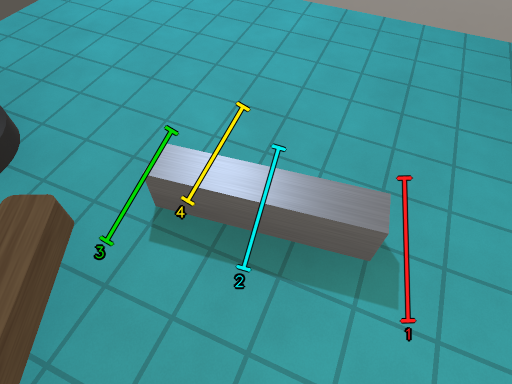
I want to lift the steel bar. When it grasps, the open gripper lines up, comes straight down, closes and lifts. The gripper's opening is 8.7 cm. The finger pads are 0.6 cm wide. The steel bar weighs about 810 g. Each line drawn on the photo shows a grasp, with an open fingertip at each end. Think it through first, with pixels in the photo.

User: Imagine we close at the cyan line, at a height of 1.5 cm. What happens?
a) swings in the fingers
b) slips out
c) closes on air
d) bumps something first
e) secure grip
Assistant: Open fingertips: [243, 268] and [278, 147]
Way in: clear.
The fingers overlap it by 1.6 cm from their tips.
Width at the pads: 2.4 cm
Once gripped, the pads press on it head-on.
Weight: about 810 g
Center of mass: [263, 200], 0.1 cm horizontally from the middle of where it's gripped
The pads can hold that.
Answer: e
